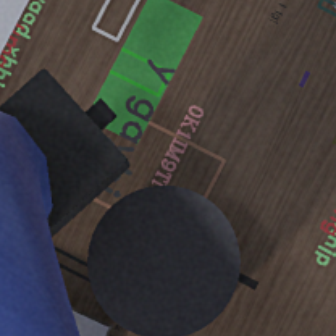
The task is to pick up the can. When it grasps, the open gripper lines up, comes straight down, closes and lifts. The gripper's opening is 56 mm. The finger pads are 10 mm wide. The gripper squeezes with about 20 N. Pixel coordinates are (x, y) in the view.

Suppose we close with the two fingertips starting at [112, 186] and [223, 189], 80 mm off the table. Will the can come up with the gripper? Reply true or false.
false
